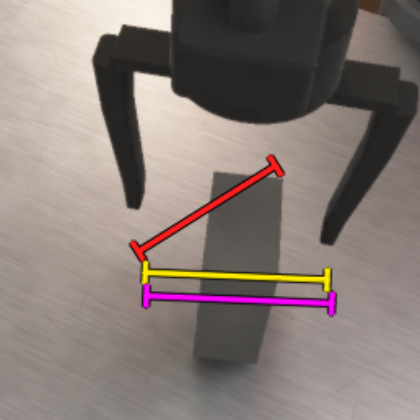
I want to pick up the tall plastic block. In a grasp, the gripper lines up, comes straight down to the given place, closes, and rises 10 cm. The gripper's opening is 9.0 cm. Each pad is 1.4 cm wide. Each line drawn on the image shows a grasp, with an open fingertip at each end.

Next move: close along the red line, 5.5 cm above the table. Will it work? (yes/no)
no
